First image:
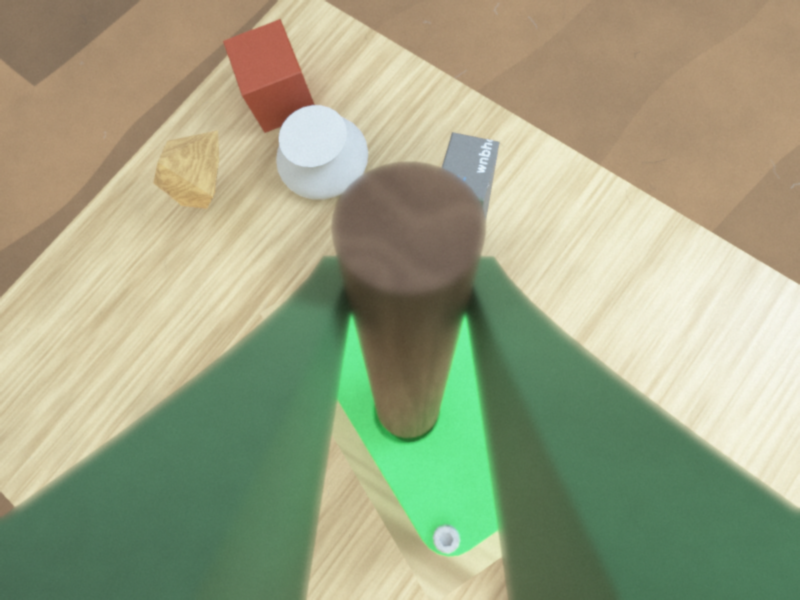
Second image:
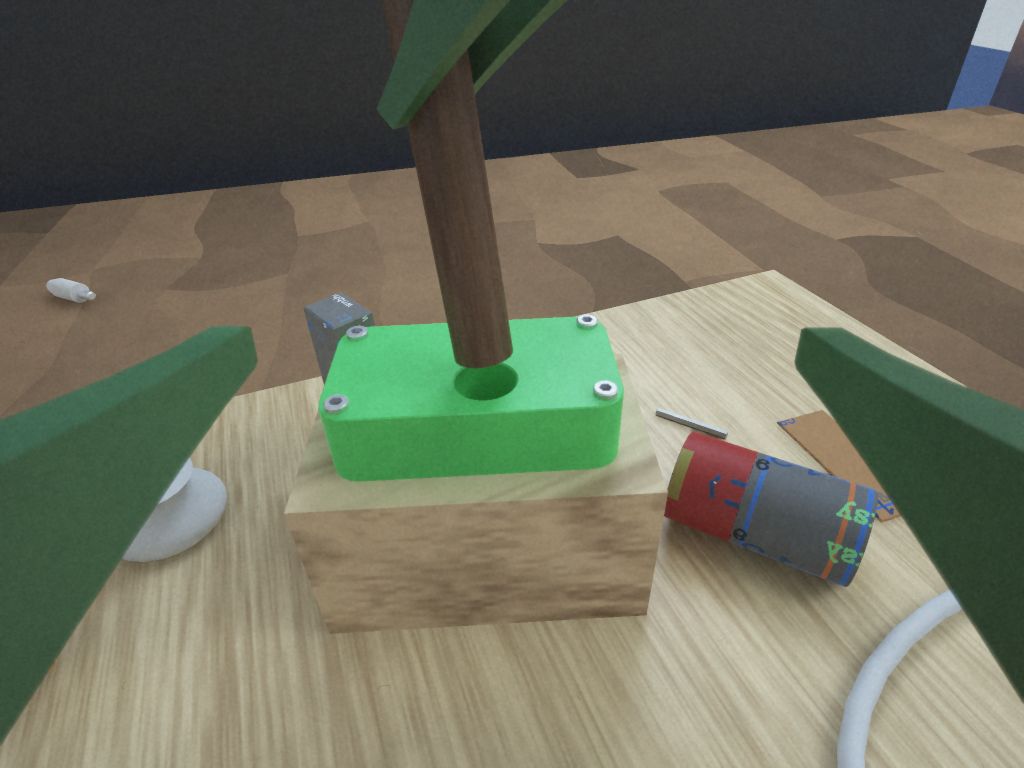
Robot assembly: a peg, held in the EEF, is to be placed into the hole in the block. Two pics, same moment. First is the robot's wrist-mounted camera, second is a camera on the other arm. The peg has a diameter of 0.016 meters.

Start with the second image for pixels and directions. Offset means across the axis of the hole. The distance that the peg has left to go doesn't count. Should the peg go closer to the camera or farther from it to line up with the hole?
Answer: Closer

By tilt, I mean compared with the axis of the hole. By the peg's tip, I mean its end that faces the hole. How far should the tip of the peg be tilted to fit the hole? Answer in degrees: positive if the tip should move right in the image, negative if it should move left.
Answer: -5°

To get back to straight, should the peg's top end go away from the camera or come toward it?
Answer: Toward

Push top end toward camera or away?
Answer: toward
